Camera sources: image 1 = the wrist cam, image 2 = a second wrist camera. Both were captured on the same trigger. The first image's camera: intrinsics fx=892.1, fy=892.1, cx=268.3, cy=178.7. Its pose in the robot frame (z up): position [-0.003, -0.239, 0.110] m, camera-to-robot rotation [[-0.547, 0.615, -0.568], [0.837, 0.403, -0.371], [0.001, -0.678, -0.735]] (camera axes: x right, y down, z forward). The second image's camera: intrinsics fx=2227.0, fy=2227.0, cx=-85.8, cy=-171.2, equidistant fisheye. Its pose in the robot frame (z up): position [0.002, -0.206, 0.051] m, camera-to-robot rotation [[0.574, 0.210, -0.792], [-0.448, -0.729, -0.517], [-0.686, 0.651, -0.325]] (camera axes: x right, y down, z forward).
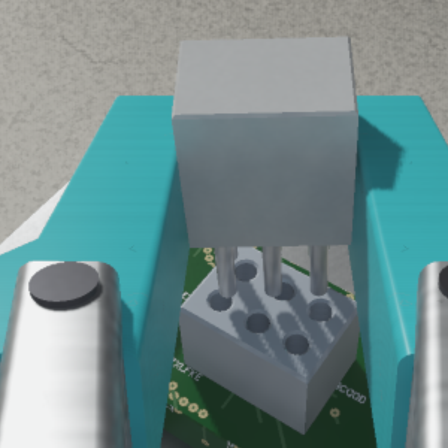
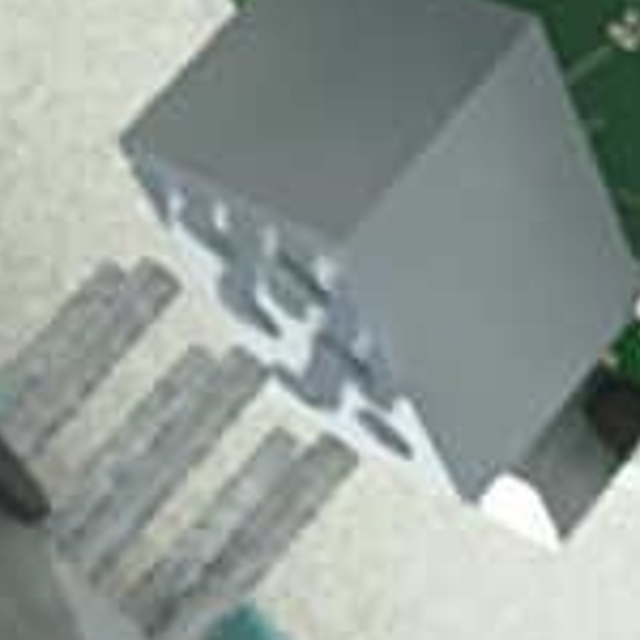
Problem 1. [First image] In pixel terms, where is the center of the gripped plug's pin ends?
(273, 271)

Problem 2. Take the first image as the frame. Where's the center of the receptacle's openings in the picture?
(270, 305)

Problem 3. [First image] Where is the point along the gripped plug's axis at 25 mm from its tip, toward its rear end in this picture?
(266, 106)

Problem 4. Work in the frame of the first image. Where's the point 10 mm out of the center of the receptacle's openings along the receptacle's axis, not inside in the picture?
(270, 250)

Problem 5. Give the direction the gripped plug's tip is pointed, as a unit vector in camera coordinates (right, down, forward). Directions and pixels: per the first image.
[0.03, 0.70, 0.72]

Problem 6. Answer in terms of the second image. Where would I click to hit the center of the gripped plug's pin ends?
(231, 360)

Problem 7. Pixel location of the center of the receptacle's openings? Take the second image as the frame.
(296, 335)

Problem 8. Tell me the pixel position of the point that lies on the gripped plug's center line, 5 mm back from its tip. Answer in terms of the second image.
(149, 453)

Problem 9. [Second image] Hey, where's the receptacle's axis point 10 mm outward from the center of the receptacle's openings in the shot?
(124, 525)

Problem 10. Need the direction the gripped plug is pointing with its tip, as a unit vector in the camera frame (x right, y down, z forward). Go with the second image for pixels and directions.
[0.67, -0.68, 0.30]

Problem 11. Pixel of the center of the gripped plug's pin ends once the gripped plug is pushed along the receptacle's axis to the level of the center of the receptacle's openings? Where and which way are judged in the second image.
(256, 331)

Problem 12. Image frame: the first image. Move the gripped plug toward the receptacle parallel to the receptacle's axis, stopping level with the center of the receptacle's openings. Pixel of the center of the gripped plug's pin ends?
(273, 280)

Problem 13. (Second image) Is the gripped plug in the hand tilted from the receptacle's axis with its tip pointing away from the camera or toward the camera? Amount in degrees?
toward, 2°

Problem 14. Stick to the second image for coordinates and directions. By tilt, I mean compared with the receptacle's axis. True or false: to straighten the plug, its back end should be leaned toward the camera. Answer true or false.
true

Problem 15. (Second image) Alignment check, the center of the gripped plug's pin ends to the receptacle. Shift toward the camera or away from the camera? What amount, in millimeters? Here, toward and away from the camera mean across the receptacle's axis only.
toward, 3.3 mm

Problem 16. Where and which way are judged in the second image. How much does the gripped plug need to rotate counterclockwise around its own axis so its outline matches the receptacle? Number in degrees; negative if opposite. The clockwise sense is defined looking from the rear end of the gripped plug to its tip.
-33

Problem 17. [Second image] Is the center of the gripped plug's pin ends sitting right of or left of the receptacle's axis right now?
left

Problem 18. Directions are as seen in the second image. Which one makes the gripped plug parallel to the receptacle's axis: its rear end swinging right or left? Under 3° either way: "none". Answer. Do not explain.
none

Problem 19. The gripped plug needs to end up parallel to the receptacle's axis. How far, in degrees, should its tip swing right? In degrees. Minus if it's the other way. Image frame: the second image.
1
